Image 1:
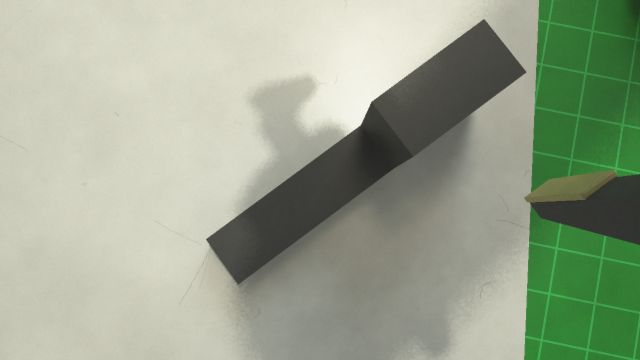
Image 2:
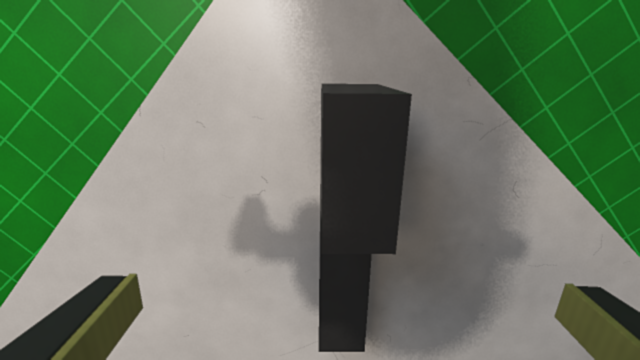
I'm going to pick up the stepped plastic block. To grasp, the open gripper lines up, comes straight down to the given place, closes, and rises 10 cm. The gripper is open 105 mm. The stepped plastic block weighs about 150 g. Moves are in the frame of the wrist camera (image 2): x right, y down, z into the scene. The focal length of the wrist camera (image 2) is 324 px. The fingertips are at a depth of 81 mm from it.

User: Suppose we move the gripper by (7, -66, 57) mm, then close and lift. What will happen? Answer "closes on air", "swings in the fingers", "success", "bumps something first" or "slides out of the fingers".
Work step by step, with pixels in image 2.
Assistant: Open fingertips: (231, 88) and (476, 96)
Their height above the table: 33 mm
Way in: clear.
The fingers overlap it by 32 mm from their tips.
Width at the pads: 29 mm
Once gripped, the pads press on it head-on.
Weight: about 150 g
Center of mass: (349, 199), 53 mm horizontally from the middle of where it's gripped
The pads can hold that.
Answer: success

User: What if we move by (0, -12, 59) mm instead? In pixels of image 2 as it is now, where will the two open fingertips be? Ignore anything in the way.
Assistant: (216, 215) and (458, 221)

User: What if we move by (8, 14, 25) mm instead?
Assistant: (207, 306) and (527, 313)

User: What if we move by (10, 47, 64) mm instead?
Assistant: (243, 347) and (477, 352)

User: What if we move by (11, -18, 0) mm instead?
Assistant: (186, 217) and (602, 228)

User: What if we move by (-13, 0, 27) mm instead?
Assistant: (147, 262) and (461, 270)

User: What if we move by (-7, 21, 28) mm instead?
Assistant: (167, 324) and (478, 330)
